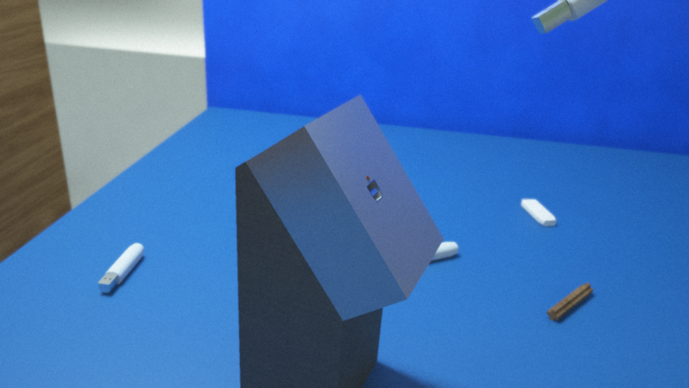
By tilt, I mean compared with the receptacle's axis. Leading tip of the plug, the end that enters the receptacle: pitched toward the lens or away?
Toward the lens

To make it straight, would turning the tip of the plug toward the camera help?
No

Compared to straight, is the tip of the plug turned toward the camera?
Yes

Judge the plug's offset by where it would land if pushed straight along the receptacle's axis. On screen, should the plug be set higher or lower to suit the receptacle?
lower

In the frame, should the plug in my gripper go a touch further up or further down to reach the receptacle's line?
down

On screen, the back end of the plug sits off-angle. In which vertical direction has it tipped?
Up

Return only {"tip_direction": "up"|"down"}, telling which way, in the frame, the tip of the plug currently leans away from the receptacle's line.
{"tip_direction": "down"}

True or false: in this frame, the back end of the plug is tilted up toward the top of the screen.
True

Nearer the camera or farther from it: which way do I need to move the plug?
Nearer the camera.
